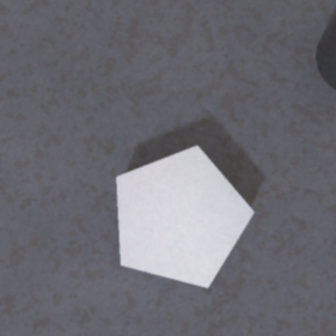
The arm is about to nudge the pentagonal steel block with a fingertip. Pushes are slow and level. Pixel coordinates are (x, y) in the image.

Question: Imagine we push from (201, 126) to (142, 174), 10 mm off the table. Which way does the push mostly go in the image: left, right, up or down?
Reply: left

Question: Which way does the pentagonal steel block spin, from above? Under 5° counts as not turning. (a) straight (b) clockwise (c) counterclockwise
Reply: c
